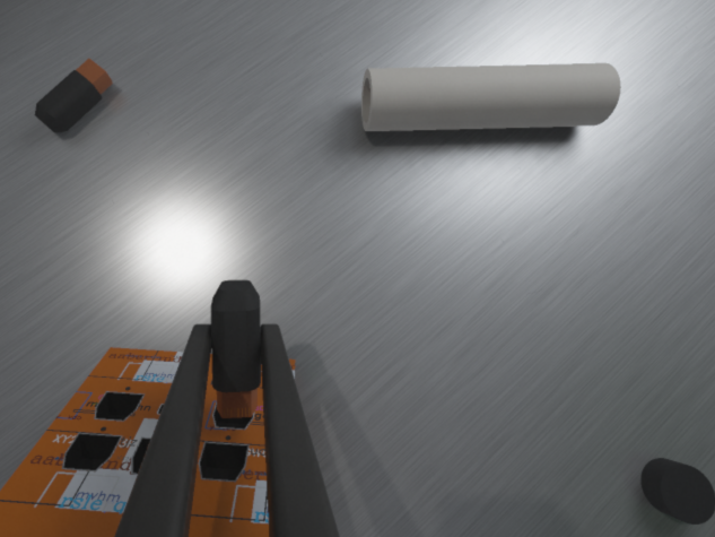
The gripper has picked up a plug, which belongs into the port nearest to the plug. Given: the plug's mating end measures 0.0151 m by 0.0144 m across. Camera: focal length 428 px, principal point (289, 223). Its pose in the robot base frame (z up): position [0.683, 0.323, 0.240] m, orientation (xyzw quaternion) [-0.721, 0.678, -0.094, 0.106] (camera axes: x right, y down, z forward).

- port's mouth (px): (233, 414)
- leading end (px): (237, 406)
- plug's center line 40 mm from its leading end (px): (236, 305)
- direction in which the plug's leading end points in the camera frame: [-0.01, 0.99, 0.17]

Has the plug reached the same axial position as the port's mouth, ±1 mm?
no
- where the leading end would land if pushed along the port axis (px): (237, 427)

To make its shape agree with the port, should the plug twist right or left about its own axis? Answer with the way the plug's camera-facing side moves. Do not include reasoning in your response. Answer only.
left

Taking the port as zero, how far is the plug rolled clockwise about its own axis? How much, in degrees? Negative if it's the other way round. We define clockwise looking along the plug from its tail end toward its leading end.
-8

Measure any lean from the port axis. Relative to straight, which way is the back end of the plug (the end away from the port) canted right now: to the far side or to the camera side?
Far side

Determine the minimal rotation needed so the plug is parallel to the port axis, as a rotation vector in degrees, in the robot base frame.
[1, -7, -2]

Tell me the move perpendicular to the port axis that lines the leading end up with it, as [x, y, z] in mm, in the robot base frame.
[4.0, 2.5, -6.0]

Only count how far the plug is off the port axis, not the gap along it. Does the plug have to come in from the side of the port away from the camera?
No

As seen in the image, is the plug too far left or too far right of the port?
Too far right

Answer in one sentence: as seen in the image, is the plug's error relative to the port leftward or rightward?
Its error is rightward.
